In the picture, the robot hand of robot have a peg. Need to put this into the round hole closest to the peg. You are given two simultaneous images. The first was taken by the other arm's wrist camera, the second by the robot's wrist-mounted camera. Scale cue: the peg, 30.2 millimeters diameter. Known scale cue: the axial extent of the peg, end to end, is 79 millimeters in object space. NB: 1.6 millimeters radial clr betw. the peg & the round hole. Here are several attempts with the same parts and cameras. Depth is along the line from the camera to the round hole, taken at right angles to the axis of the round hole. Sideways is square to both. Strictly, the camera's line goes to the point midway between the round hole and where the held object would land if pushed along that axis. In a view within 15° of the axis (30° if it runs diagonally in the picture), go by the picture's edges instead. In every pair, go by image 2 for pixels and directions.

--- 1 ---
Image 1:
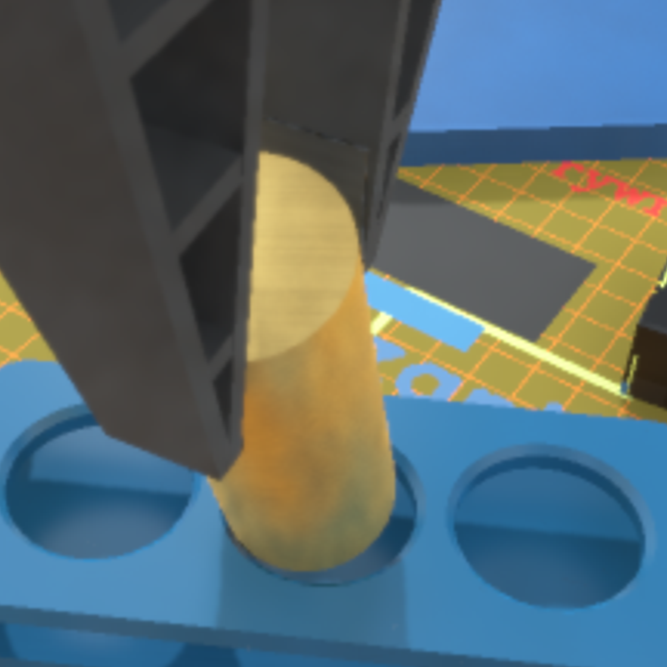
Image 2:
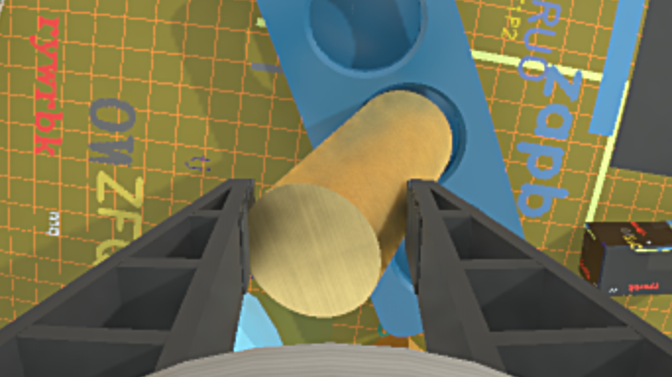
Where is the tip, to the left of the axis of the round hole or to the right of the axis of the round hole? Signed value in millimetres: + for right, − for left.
-1.6

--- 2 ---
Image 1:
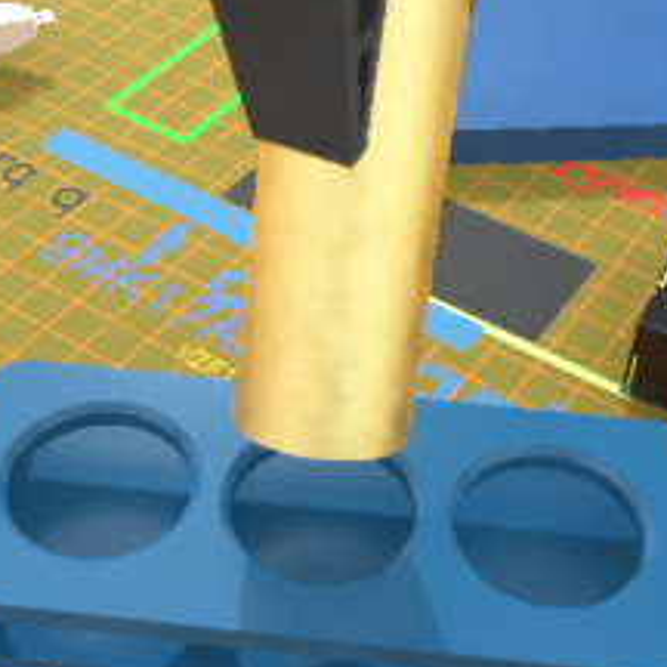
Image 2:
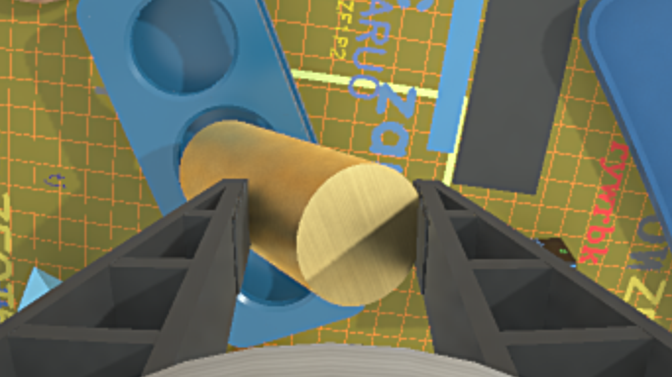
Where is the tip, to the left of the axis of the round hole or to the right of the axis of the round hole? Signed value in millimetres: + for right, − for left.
1.1
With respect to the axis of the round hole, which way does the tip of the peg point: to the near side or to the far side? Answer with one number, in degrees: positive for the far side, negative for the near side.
19
